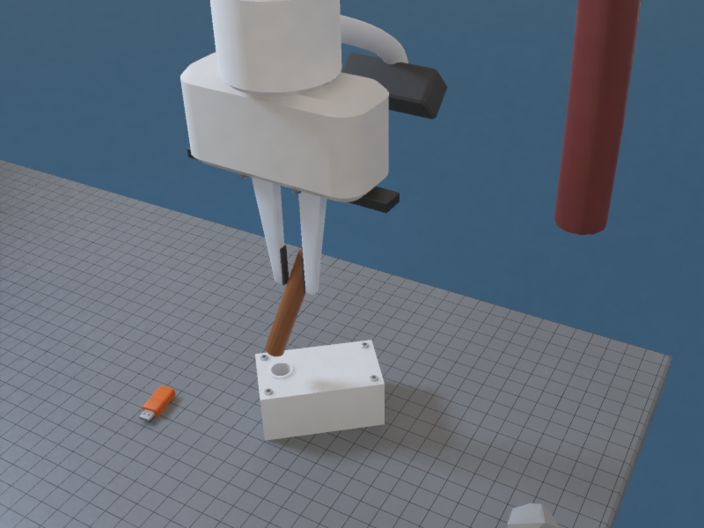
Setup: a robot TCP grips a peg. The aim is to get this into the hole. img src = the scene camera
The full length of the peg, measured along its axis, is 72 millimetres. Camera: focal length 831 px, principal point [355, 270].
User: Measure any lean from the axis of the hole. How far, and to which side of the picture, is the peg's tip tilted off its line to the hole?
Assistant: 20° to the left
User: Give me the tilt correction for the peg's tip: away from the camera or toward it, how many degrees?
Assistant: Away from the camera, 3°
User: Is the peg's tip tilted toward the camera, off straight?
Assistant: Yes.
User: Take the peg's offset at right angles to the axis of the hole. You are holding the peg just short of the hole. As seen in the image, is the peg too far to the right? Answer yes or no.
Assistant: No
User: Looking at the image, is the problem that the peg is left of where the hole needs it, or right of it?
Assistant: It's left of it.
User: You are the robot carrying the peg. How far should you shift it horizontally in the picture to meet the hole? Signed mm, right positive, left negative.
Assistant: +3.4 mm
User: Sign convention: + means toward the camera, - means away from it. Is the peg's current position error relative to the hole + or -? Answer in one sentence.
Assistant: The error is +.
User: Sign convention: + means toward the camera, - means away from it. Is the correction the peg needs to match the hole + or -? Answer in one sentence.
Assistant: The correction is -.
